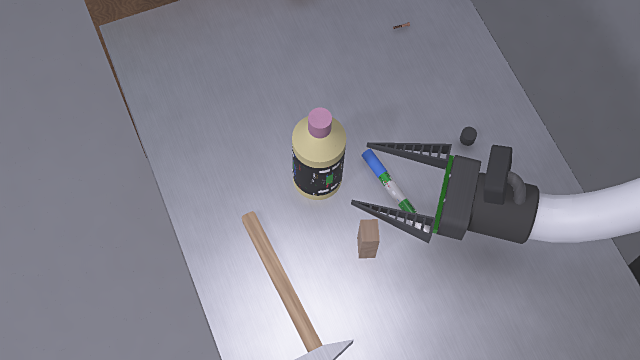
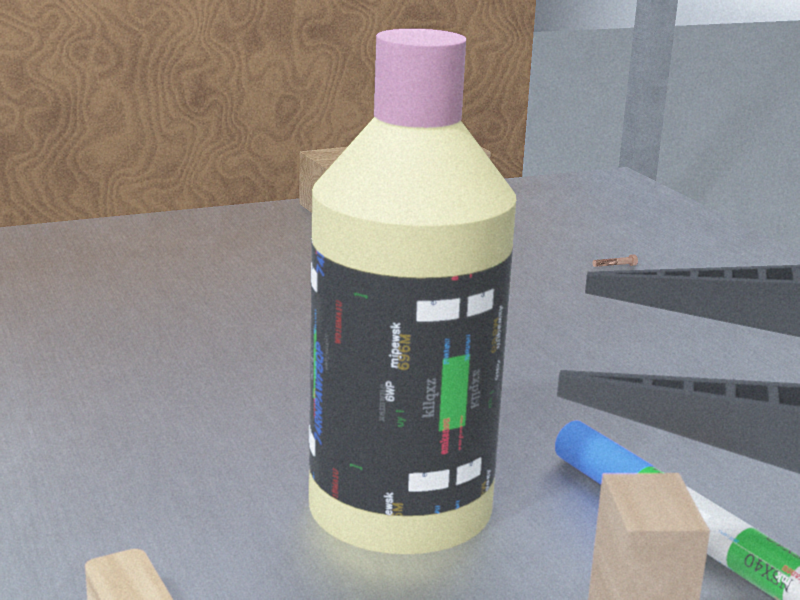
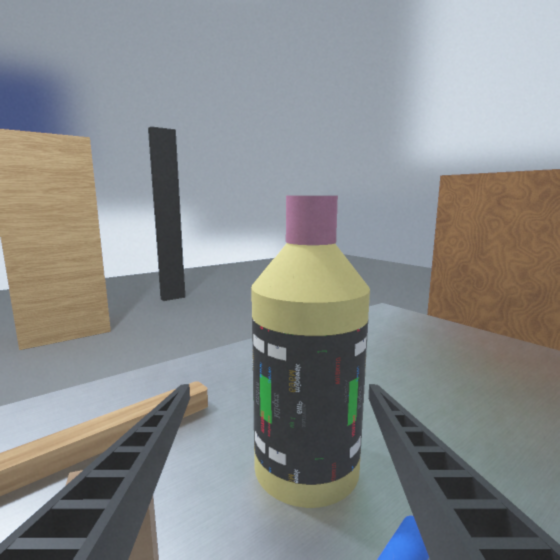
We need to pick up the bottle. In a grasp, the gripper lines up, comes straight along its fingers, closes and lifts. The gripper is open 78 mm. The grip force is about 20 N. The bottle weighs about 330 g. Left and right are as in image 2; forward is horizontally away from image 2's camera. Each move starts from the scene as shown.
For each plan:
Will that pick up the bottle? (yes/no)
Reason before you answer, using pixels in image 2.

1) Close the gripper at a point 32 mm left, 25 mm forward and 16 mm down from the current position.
Open fingertips: (442, 387) and (485, 296)
Their height above the table: 68 mm
Way in: clear.
The fingers overlap it by 13 mm from their tips.
They meet a corner or a slope.
That's too steep for friction to hold.
Answer: no

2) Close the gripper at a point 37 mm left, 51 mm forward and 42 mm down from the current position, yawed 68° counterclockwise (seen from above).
Open fingertips: (361, 344) and (537, 405)
Their height above the table: 42 mm
Way in: clear.
The fingers overlap it by 8 mm from their tips.
They only catch its edge, so the first finger pushes it aside.
Answer: no

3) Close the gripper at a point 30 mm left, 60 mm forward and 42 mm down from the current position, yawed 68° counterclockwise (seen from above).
Open fingertips: (377, 336) and (552, 394)
Their height above the table: 42 mm
Way in: clear.
Between the pads: nothing. They close 3 mm short of it.
Answer: no

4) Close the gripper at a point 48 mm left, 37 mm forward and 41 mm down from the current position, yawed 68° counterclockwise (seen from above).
Open fingertips: (330, 355) and (509, 419)
Their height above the table: 44 mm
Way in: clear.
The fingers overlap it by 25 mm from their tips.
Width at the pads: 63 mm
Once gripped, the pads press on it about 15° from head-on.
Weight: about 330 g
Center of mass: (408, 329)
The pads can hold that.
Answer: yes

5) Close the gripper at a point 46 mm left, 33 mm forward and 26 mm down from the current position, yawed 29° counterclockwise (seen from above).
Open fingertips: (393, 309) and (456, 404)
Their height above the table: 58 mm
Way in: clear.
The fingers overlap it by 27 mm from their tips.
Width at the pads: 64 mm
Once gripped, the pads press on it about 10° from head-on.
Weight: about 330 g
Center of mass: (408, 329)
The pads can hold that.
Answer: yes

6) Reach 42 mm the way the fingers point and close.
Open fingertips: (416, 360) and (465, 269)
Their height above the table: 84 mm
Way in: a finger hits the bottle at (491, 281).
Answer: no
